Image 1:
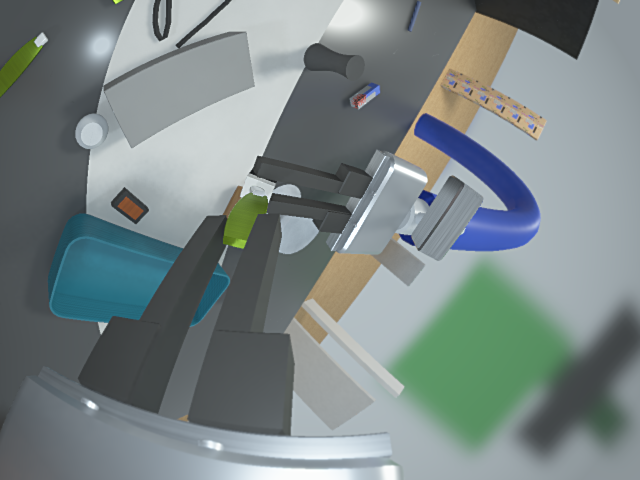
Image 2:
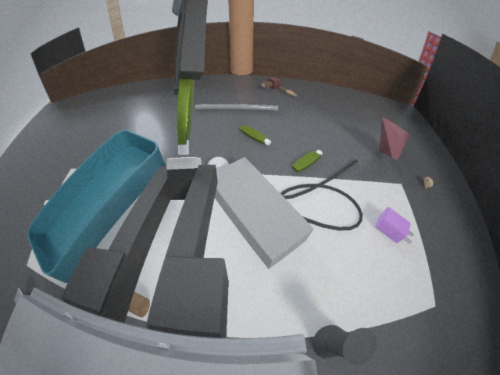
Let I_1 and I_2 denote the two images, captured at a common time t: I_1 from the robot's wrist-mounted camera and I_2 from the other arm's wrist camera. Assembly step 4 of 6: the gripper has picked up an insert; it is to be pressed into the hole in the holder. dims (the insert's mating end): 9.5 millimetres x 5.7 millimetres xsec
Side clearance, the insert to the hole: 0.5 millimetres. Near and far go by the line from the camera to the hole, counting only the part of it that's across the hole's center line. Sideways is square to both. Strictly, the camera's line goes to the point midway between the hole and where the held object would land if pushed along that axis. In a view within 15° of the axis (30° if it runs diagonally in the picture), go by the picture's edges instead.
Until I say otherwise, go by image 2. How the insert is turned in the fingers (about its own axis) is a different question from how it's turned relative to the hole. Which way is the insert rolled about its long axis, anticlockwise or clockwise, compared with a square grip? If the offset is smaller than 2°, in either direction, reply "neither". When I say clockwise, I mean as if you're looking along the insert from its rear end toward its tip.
clockwise
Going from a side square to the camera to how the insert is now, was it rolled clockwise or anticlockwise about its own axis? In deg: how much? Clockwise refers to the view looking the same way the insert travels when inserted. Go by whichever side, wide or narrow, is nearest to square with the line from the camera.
Can't tell exactly from this view: somewhere between 22° clockwise and 8° anticlockwise. I'd look again from closer, or from another side.
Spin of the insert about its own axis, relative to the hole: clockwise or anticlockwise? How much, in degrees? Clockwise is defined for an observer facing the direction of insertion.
anticlockwise, 9°
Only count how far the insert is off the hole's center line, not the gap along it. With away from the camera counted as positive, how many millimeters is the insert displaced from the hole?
-2.4 mm
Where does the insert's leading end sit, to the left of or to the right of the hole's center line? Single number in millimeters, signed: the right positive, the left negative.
-0.7
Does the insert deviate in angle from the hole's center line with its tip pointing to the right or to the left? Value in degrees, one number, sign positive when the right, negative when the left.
-2
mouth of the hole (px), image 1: (256, 191)
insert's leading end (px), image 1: (259, 194)
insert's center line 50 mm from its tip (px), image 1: (240, 230)
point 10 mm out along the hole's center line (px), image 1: (253, 197)
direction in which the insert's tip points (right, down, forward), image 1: [-0.03, -0.50, 0.86]
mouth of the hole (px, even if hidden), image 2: (184, 158)
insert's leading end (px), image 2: (183, 154)
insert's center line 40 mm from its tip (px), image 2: (186, 90)
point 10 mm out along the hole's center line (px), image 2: (184, 141)
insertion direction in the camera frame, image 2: [0.02, 0.99, 0.12]
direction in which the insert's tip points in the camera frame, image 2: [-0.02, 0.99, 0.11]
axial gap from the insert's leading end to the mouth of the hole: 2.1 mm
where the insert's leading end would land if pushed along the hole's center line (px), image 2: (183, 157)
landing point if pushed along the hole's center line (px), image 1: (260, 193)
